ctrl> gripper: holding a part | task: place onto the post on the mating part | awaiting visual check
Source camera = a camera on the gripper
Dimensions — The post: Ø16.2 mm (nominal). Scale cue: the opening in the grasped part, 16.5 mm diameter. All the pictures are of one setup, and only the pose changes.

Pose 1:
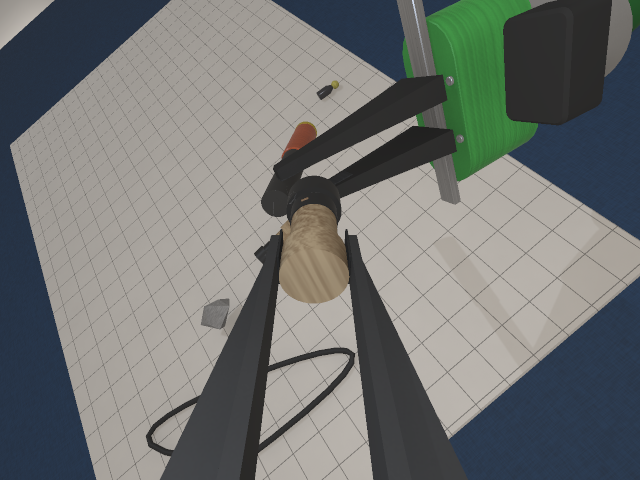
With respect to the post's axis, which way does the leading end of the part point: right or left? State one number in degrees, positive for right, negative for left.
-6

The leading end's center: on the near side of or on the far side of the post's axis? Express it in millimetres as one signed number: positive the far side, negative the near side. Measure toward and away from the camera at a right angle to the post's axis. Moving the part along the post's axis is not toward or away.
-11.3
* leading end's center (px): (314, 199)

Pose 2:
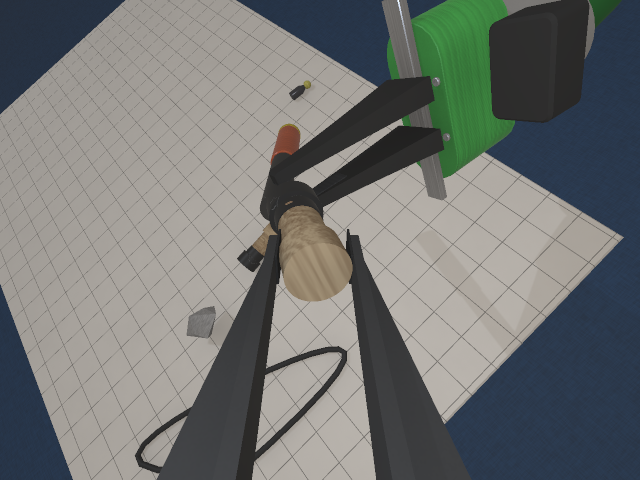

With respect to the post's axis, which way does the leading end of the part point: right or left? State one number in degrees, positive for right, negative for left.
-11

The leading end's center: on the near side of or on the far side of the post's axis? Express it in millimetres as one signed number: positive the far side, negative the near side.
-5.8
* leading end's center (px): (292, 205)

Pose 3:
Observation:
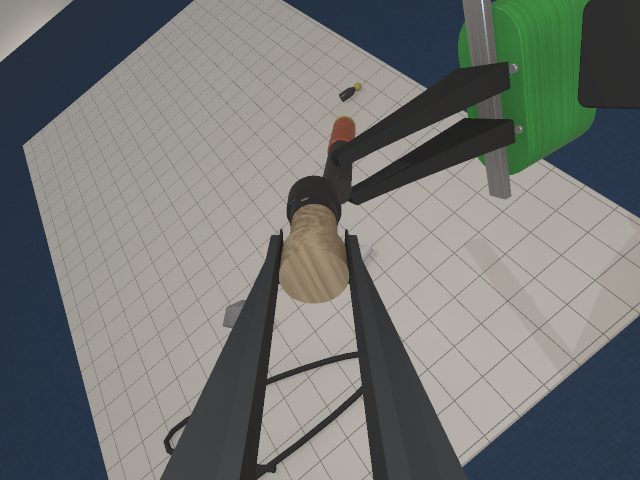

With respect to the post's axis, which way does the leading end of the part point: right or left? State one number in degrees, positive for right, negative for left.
-7

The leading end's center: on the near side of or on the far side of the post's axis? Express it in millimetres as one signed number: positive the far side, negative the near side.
+5.4
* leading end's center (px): (314, 199)
